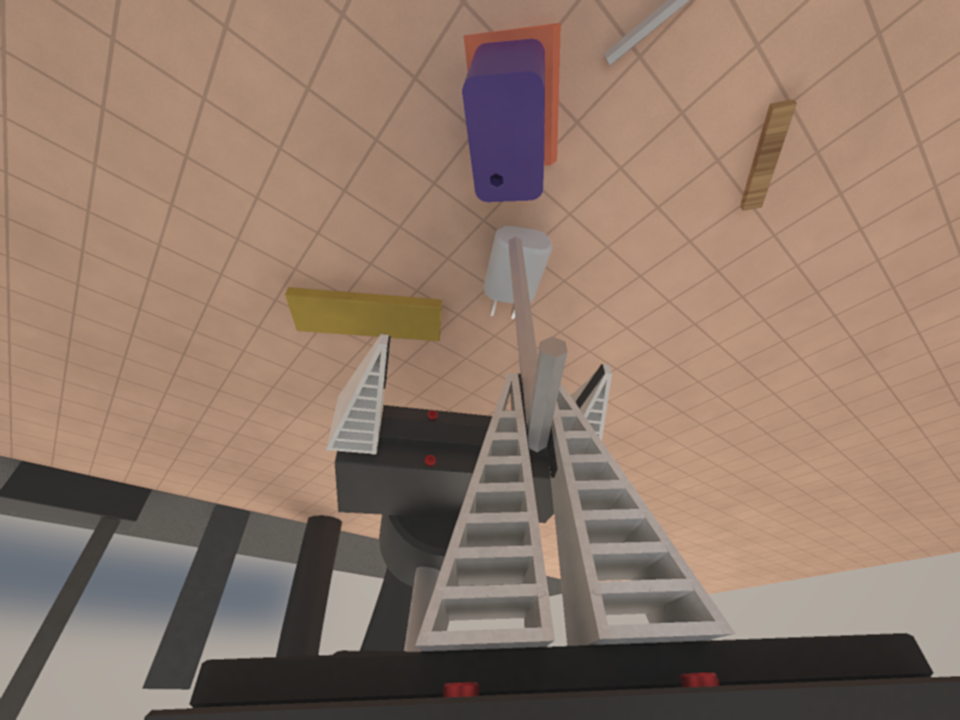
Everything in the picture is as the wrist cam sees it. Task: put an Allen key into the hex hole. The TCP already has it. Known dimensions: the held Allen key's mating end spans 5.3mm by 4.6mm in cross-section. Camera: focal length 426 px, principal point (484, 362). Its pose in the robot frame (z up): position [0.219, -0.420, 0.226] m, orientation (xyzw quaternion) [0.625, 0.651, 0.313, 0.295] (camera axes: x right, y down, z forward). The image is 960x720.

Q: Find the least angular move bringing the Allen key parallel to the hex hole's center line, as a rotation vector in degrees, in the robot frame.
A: [6, 5, 0]
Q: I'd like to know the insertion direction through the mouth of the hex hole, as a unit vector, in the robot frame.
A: [-0.02, 0.10, -0.99]
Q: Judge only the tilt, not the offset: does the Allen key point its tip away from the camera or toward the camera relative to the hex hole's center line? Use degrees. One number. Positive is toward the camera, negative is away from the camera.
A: -5
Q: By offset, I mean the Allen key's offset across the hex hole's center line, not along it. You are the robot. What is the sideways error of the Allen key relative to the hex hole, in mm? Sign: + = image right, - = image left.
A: +10 mm
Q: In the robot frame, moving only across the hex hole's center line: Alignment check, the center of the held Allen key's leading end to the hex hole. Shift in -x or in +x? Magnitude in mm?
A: 6 mm -x
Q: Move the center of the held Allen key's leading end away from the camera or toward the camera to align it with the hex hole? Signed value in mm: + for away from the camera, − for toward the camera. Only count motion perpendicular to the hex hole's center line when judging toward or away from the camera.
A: -6
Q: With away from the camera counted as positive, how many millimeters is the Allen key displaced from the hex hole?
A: 6 mm
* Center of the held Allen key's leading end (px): (514, 242)
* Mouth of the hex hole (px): (496, 181)
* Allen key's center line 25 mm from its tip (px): (519, 285)
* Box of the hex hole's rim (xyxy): [489, 174, 502, 187]
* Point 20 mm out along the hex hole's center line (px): (491, 209)
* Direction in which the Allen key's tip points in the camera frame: [-0.01, -0.73, 0.68]
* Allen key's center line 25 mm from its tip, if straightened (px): (510, 290)
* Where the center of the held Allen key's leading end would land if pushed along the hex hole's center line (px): (519, 197)
